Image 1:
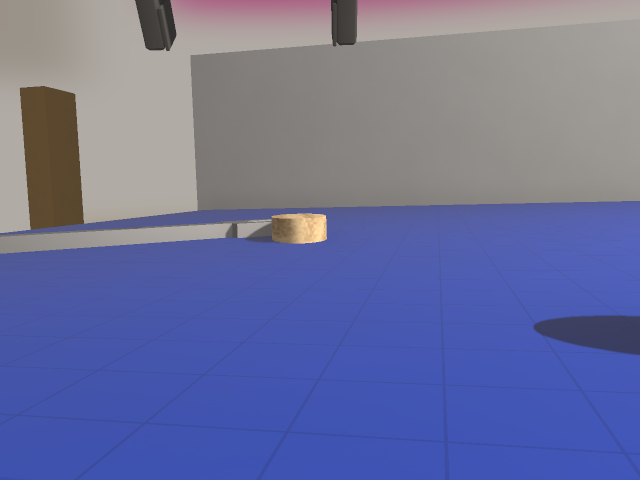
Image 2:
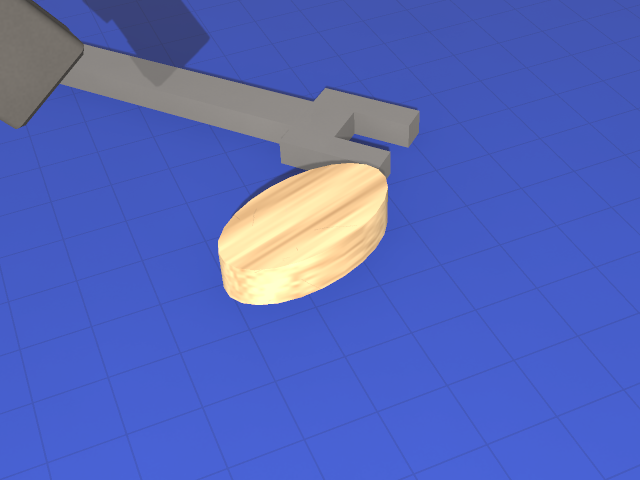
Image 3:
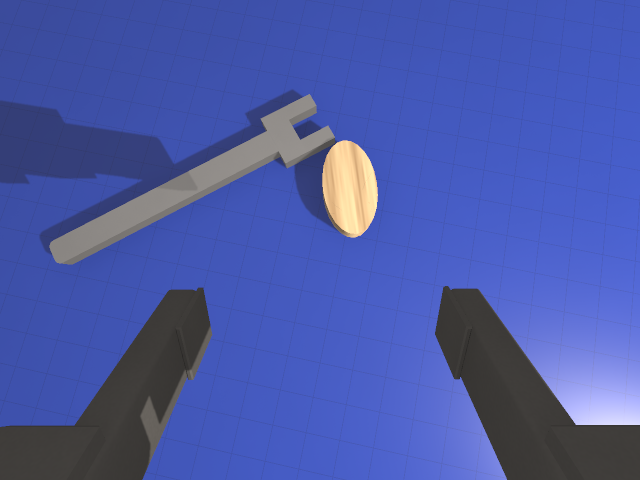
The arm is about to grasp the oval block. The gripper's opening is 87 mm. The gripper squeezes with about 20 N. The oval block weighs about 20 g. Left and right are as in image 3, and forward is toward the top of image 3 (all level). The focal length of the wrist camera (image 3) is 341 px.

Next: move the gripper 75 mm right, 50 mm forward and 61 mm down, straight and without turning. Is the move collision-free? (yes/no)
yes

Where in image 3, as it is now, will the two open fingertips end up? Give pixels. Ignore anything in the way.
[377, 215] and [529, 214]

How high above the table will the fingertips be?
56 mm

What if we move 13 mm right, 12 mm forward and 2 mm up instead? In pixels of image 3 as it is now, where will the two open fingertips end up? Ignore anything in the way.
[243, 279] and [474, 278]

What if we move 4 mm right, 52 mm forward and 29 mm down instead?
[241, 199] and [421, 197]

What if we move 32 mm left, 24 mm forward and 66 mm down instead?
[194, 262] and [343, 261]

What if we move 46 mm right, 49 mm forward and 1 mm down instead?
[328, 186] and [545, 184]
